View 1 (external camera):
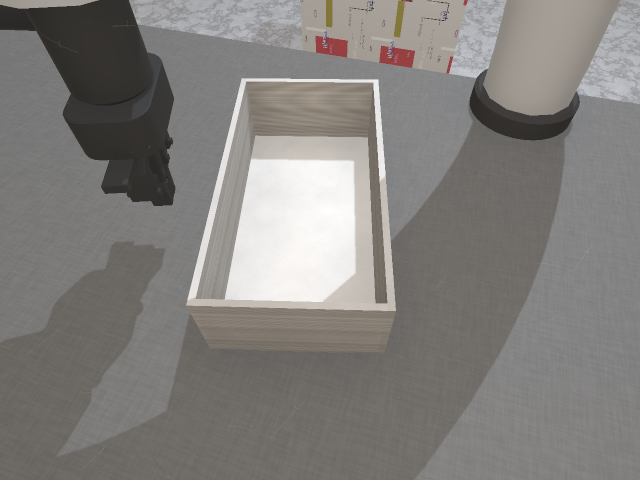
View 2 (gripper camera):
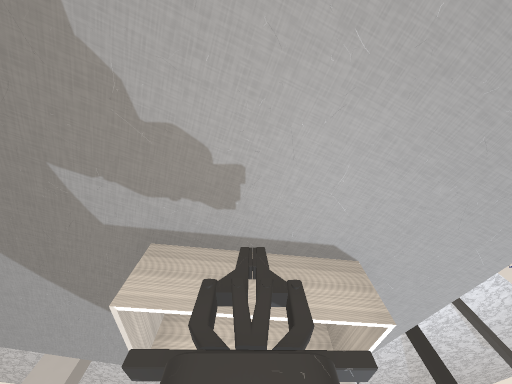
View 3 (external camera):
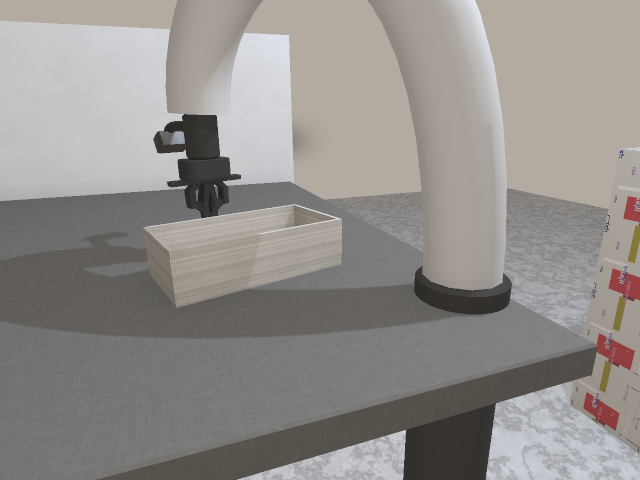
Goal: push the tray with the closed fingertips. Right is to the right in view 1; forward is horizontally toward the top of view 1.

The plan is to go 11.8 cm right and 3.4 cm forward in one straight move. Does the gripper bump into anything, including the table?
Yes
